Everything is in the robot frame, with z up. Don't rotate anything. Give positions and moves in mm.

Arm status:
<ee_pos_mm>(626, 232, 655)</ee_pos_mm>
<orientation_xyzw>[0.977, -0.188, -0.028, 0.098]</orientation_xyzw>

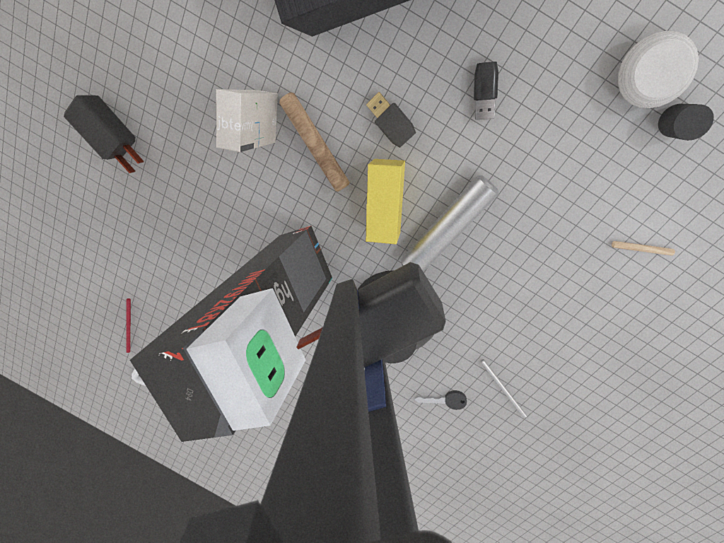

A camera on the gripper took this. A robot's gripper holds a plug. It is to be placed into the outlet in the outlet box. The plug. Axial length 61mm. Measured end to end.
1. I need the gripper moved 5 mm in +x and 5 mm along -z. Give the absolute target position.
(631, 232, 650)
